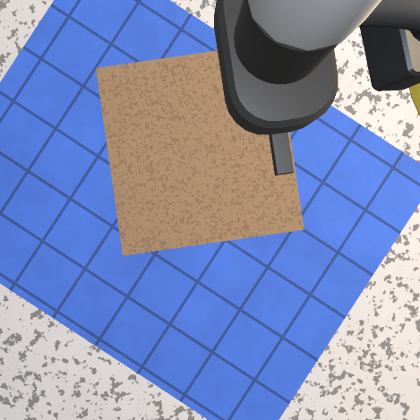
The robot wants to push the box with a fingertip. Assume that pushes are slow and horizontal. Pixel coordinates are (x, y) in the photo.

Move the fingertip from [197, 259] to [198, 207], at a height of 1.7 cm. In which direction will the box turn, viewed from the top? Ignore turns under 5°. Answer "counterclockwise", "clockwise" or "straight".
straight
